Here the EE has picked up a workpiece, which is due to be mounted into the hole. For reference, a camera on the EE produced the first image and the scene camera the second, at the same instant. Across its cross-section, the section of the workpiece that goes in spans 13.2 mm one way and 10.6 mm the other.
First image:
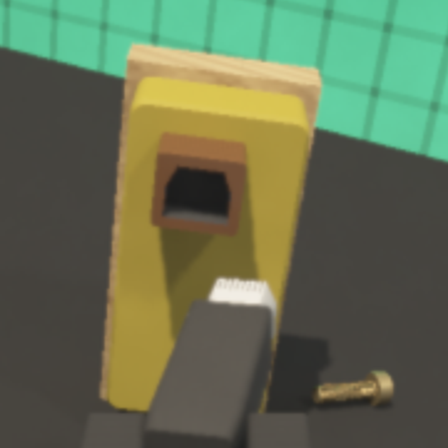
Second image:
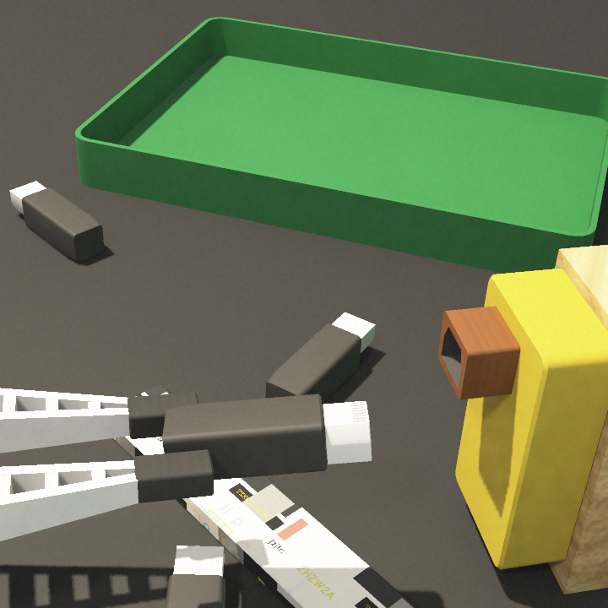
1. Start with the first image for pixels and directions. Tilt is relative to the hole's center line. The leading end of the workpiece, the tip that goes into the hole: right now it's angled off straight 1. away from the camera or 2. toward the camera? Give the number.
2
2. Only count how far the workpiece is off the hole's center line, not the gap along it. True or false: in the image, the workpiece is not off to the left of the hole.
True
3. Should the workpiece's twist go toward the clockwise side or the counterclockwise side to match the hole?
clockwise
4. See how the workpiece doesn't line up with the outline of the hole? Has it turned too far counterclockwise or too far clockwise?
counterclockwise
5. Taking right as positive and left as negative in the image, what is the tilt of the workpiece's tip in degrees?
9.6°
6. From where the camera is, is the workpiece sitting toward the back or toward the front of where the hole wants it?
back
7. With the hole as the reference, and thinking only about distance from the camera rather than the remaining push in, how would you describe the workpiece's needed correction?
Closer to the camera
